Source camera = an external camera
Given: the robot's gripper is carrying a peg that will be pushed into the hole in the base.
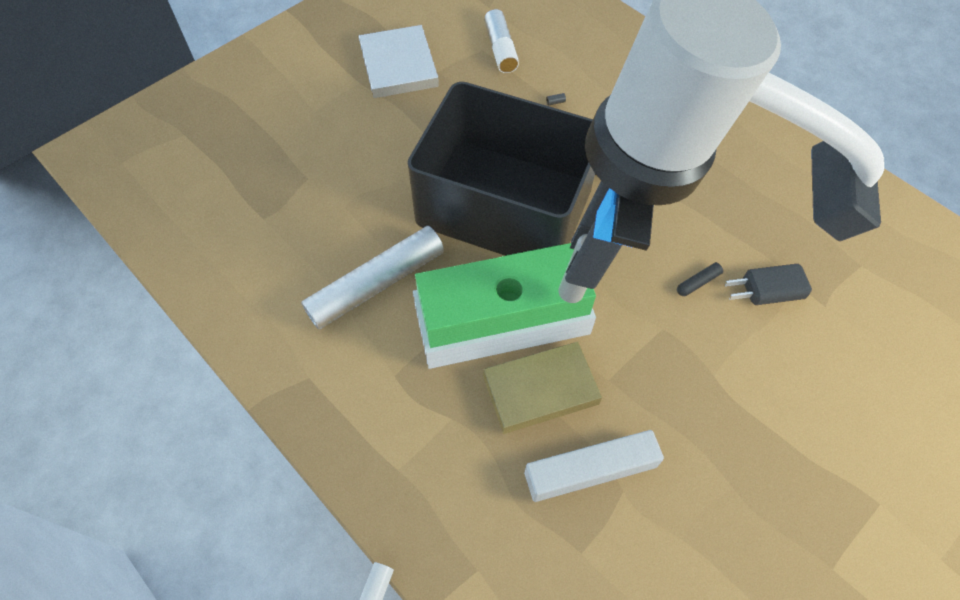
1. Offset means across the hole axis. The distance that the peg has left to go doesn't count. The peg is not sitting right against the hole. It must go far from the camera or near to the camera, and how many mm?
Far from the camera, by 3 mm.
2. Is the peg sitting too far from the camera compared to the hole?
No
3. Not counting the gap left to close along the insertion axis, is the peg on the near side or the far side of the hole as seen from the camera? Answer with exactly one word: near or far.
near
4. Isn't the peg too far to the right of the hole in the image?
Yes
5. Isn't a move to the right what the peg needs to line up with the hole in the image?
No
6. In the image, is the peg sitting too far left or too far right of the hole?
Right
